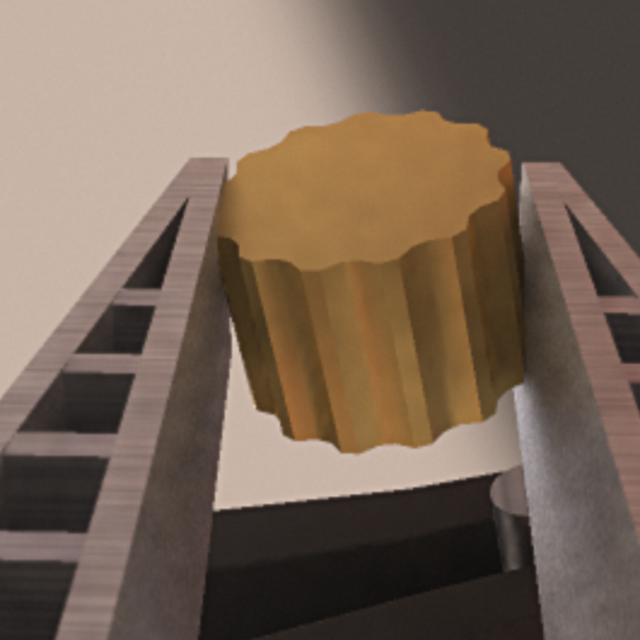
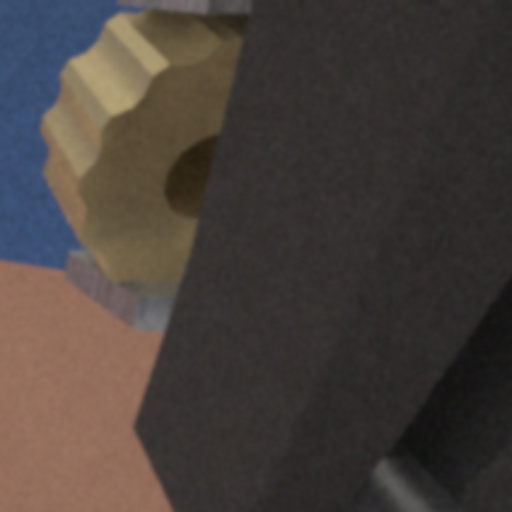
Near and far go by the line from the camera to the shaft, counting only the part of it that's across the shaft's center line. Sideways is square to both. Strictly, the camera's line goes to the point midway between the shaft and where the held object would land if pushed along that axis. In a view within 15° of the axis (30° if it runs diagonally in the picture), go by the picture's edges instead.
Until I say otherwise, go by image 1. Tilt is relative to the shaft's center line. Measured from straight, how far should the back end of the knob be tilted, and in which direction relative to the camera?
4°, away from the camera

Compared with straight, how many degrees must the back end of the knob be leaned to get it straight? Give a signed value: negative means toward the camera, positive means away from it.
+4°

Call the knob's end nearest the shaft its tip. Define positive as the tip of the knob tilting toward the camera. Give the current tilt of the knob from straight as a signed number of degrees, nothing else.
-4

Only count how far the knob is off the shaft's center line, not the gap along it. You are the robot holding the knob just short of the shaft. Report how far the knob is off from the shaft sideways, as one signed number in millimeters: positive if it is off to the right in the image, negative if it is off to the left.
-9.1 mm

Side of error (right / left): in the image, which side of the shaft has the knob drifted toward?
Left

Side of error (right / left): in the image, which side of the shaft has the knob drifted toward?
Left

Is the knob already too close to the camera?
No
